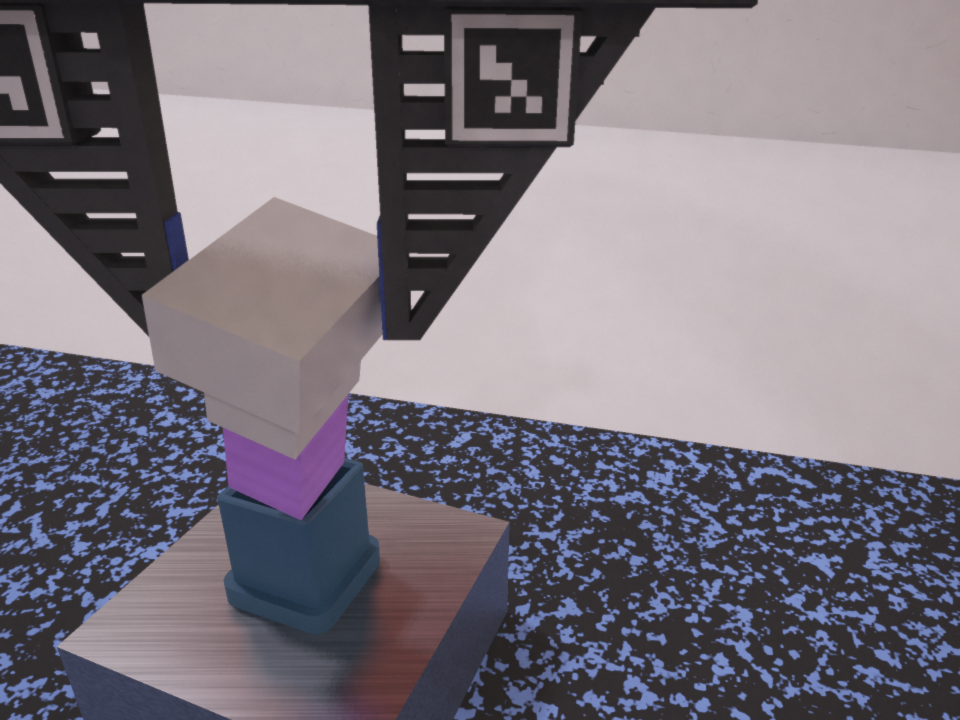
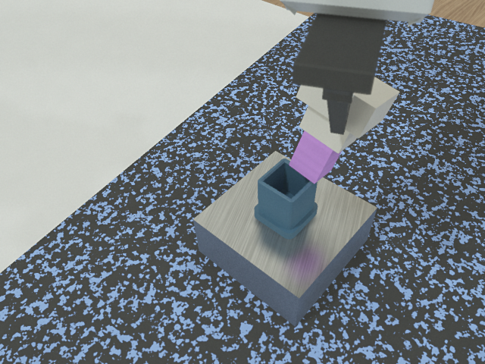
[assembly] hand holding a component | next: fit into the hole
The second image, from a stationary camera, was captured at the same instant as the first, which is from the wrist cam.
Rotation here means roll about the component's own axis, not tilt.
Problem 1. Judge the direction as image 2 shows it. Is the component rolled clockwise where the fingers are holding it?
Yes
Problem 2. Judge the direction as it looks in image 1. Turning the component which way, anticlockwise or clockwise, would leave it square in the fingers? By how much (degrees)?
Anticlockwise, 23 degrees
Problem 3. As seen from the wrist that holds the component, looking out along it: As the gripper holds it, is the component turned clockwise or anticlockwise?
Clockwise
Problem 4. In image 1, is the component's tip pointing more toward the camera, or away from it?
Away
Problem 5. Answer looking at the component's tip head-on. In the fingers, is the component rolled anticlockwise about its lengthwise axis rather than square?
Yes
